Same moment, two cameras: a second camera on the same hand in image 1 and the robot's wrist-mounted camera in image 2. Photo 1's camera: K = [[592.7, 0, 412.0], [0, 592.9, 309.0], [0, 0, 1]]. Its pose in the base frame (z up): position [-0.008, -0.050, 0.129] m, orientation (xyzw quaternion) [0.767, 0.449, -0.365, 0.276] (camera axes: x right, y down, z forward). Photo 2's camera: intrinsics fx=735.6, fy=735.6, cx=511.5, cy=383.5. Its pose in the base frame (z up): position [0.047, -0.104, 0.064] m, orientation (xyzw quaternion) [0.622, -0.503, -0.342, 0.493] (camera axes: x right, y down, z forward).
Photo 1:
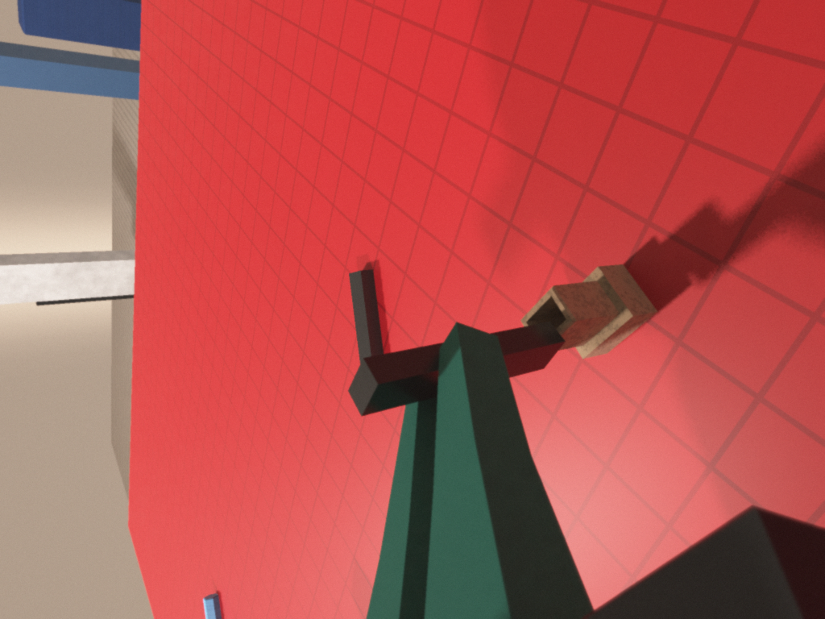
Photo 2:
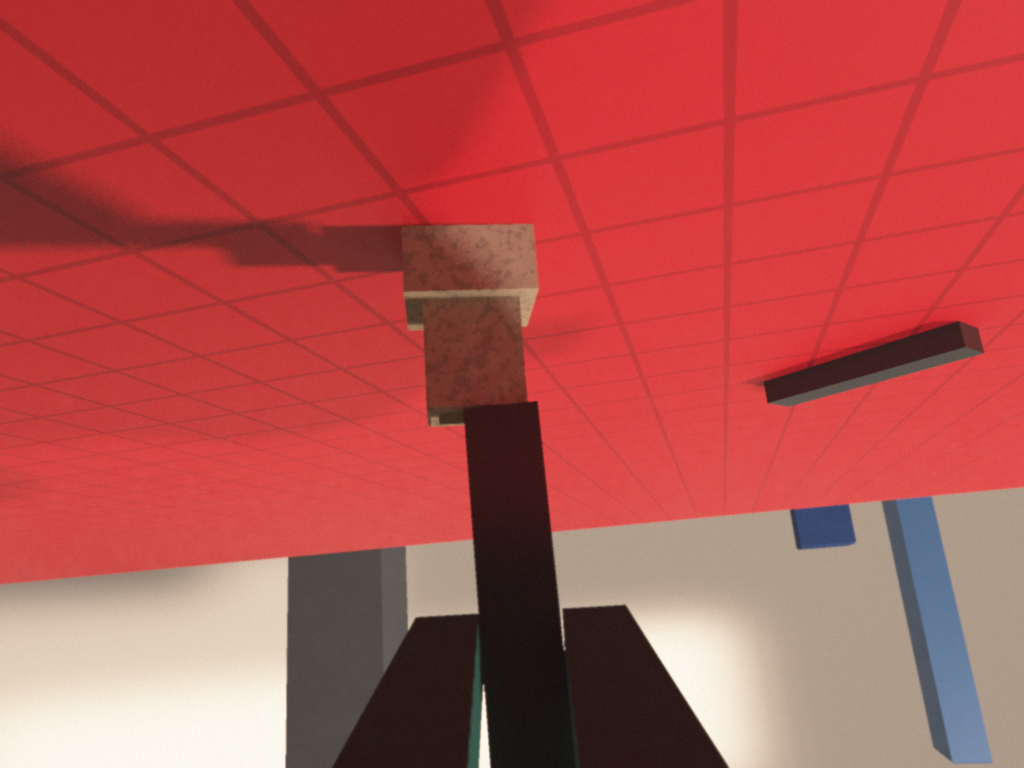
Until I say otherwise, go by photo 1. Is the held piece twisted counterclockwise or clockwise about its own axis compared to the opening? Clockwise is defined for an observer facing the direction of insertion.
Counterclockwise
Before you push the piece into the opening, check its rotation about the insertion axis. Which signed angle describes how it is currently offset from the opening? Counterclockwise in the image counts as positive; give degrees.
+7°
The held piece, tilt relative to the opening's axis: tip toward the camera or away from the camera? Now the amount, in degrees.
Toward, 1 degree
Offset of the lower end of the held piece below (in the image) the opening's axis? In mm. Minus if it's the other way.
4.6
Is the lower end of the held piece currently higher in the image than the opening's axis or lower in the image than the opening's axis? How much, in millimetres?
Lower, 4.6 mm
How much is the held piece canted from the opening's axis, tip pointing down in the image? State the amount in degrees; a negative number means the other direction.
-1
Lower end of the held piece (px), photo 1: (546, 345)
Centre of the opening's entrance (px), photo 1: (545, 320)
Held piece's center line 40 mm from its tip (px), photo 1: (363, 387)
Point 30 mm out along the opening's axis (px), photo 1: (416, 341)
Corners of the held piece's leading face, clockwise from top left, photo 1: (549, 321), (565, 341), (544, 368), (529, 349)
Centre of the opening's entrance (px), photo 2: (476, 417)
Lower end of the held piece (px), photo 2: (501, 410)
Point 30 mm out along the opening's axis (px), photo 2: (492, 700)
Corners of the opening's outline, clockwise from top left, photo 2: (439, 413), (514, 409), (510, 421), (439, 424)
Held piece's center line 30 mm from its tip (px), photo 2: (528, 705)
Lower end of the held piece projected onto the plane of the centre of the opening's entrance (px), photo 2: (501, 408)
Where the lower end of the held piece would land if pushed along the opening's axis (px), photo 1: (547, 345)
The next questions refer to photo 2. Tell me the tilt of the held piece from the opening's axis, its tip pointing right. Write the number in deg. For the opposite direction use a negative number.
-1
